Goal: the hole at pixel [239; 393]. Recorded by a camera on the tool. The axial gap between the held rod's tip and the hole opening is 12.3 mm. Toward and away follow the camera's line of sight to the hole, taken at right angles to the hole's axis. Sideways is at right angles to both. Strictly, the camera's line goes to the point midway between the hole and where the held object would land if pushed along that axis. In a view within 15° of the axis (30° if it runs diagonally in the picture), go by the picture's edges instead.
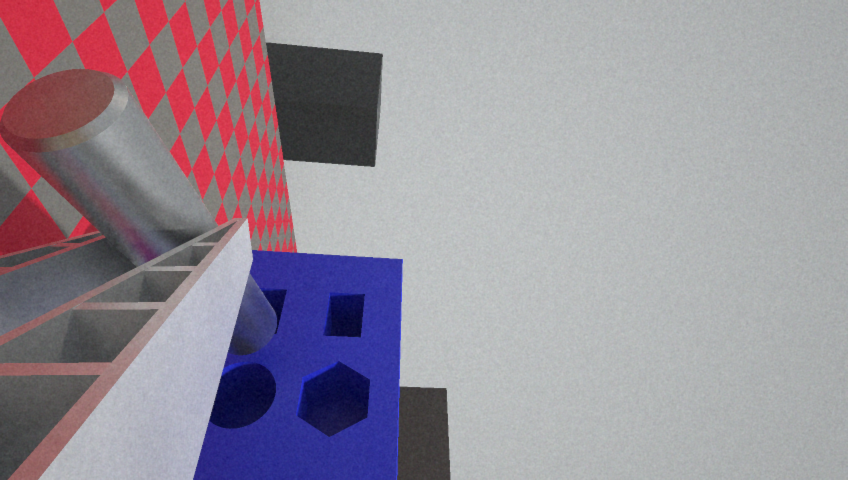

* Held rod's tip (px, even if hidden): (248, 328)
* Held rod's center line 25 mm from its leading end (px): (223, 297)
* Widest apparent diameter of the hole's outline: 78 px
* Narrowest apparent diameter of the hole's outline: 62 px
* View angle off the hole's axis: 29°
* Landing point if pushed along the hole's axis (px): (253, 345)
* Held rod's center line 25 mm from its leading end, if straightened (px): (235, 286)
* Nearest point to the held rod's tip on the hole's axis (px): (233, 377)
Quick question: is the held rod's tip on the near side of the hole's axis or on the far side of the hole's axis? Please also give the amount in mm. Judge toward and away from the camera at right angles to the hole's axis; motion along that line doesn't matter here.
17 mm to the far side
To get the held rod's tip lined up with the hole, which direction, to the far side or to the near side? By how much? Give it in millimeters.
17 mm to the near side
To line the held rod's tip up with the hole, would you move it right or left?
Left
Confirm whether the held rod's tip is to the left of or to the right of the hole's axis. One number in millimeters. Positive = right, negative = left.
10
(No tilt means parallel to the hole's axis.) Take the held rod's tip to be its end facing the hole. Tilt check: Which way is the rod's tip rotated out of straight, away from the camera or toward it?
The tip is rotated 6° away from the camera.
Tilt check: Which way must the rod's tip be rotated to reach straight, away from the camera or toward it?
The tip must be rotated 6° toward the camera.
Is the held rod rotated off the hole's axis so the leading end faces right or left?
Right
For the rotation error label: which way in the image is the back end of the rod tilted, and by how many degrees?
Left, 11°
